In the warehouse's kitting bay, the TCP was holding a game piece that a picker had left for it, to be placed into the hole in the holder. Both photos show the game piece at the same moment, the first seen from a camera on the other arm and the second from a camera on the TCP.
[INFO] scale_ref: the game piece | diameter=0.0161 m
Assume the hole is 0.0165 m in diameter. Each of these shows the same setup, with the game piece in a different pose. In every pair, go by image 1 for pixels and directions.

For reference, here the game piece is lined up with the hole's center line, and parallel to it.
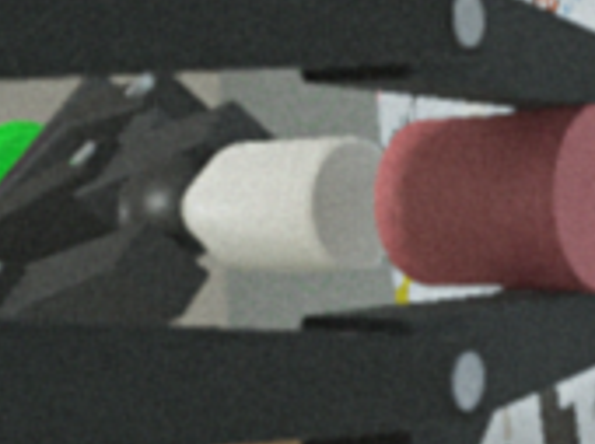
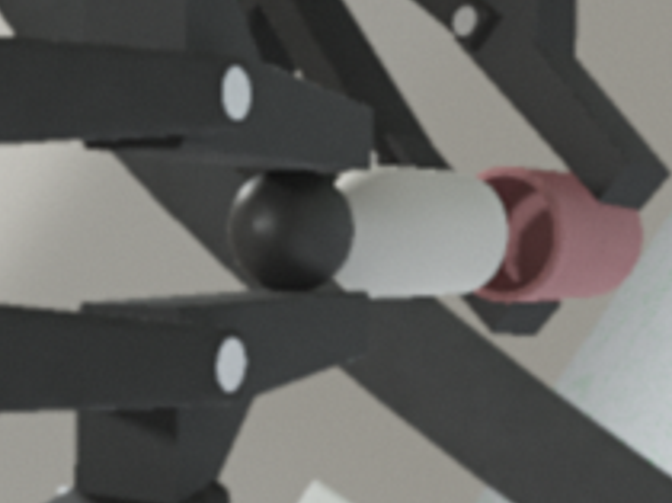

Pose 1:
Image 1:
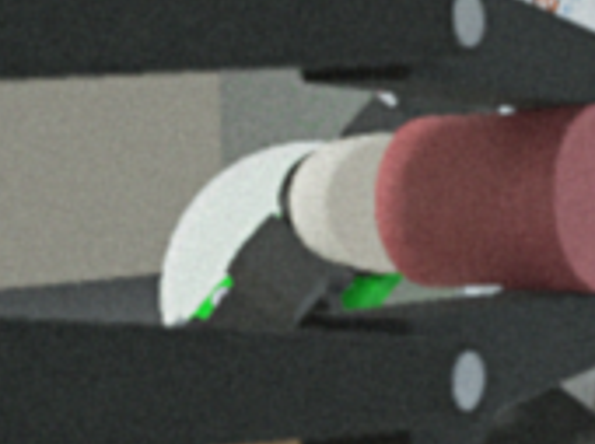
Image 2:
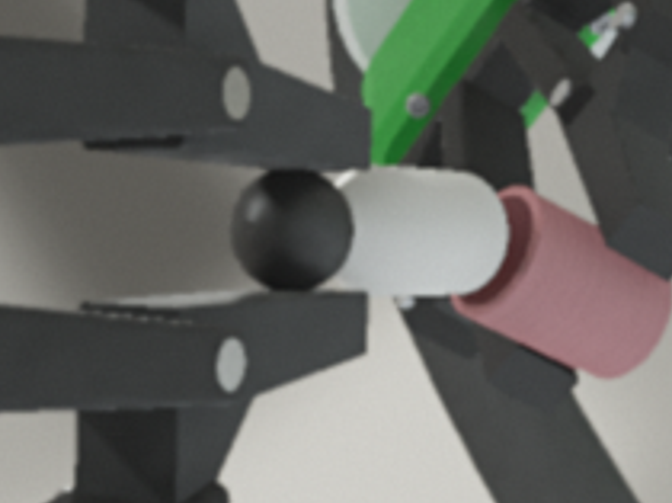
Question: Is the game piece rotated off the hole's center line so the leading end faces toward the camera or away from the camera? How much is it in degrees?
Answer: Toward, 33°

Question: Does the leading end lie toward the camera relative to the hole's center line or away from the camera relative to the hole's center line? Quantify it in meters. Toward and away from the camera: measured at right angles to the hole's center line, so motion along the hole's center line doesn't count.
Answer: 0.0000 m

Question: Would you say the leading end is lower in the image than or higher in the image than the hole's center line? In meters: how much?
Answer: Higher, 0.0001 m
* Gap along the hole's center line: 0.0060 m

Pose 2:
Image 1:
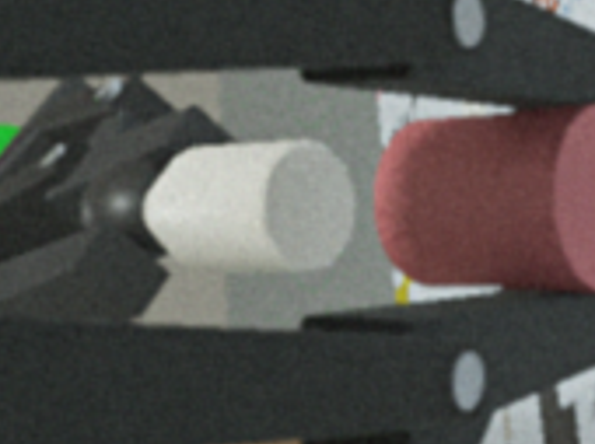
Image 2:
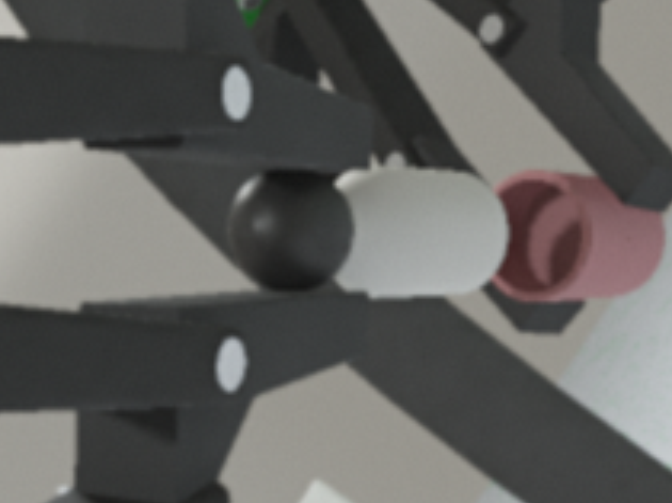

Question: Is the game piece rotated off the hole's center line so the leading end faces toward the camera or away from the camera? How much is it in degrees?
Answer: 0°

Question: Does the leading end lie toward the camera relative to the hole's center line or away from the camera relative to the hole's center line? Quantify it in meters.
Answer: Toward, 0.0002 m

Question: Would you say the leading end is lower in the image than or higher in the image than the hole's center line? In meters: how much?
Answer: Lower, 0.0001 m
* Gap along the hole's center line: 0.0188 m

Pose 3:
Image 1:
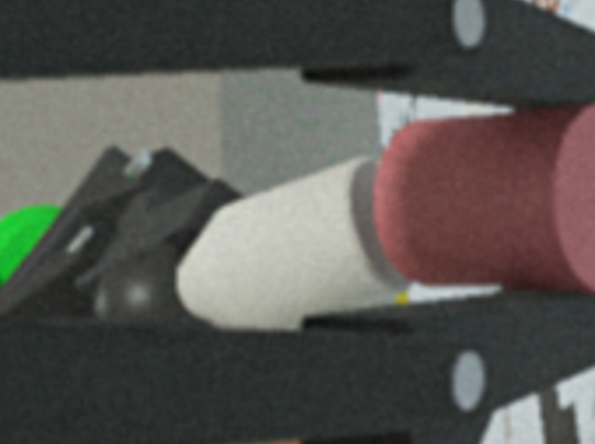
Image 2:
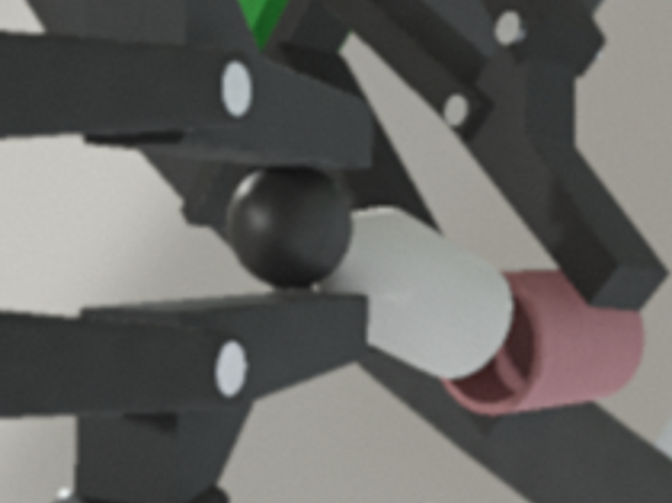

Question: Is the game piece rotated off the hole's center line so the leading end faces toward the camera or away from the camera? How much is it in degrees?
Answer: Away, 14°

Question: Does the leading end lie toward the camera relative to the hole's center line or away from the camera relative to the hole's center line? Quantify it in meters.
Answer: Toward, 0.0022 m

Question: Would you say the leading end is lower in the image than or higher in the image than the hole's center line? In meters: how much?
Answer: Lower, 0.0023 m
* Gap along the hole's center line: 0.0046 m

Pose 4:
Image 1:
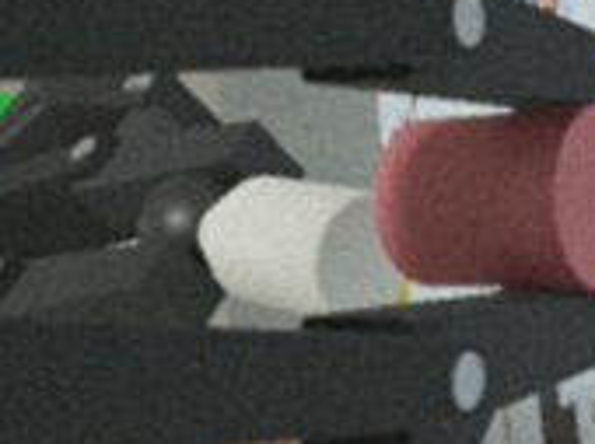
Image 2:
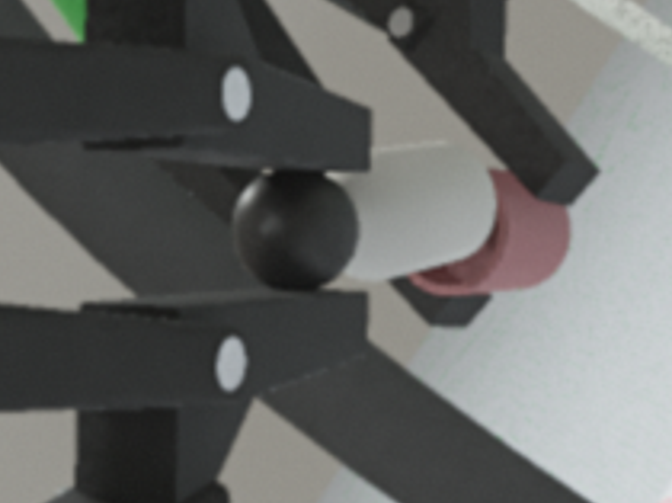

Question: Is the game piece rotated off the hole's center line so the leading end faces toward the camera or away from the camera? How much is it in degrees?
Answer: Toward, 3°

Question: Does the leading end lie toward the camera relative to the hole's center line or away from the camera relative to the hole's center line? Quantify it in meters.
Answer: Away, 0.0017 m

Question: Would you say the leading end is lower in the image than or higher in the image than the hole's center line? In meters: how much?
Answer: Lower, 0.0065 m
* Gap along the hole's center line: 0.0118 m
